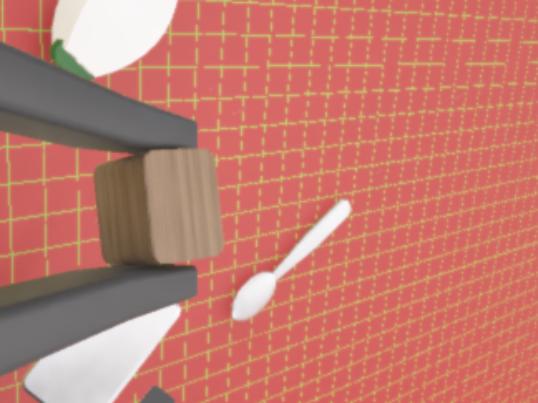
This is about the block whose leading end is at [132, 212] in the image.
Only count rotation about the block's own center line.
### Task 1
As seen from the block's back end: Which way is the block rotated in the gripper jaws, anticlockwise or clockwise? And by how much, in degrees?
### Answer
Anticlockwise, 4°

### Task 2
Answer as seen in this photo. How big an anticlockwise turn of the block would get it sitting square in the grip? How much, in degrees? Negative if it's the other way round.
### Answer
-4

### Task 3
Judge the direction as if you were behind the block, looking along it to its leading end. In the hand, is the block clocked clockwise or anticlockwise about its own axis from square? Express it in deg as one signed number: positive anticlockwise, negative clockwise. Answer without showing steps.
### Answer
4
